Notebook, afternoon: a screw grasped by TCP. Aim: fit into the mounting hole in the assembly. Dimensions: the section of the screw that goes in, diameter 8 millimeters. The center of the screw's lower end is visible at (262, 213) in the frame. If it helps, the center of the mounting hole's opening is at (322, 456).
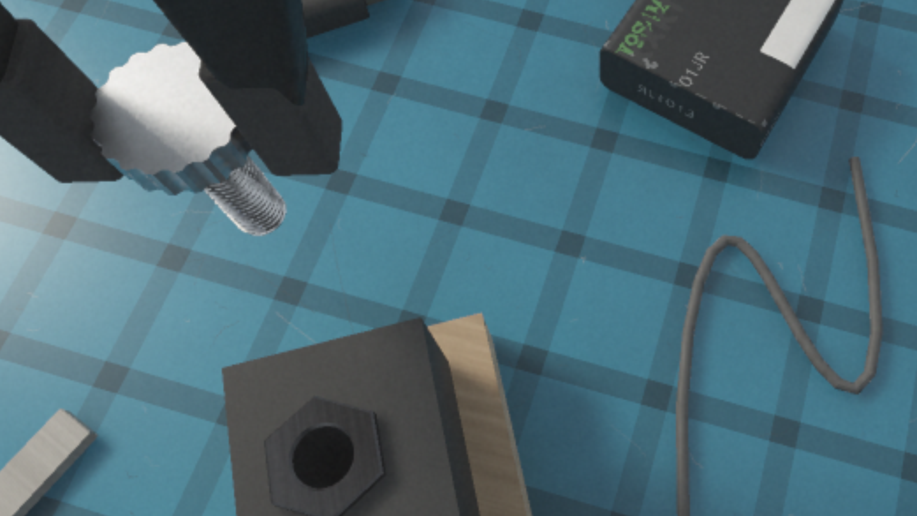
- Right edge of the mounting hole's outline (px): (353, 456)
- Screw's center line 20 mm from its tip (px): (212, 156)
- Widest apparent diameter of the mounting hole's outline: 66 px
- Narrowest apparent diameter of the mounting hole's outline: 57 px
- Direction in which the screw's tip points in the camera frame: [-0.03, 0.41, 0.91]
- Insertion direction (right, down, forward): [-0.03, 0.41, 0.91]
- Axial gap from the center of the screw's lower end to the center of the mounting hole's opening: 0.0078 m
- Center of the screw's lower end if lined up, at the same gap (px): (307, 448)
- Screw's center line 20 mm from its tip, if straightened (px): (212, 156)
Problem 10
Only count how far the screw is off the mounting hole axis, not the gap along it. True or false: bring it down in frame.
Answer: True
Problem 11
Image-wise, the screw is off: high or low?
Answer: High
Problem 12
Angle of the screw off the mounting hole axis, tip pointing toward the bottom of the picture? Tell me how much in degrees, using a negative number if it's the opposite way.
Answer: 0.0
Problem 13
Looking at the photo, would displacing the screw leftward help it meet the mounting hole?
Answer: No
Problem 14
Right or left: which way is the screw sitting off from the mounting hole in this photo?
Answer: left
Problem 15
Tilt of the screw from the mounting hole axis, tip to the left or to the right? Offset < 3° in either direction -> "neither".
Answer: neither
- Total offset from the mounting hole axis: 0.0386 m
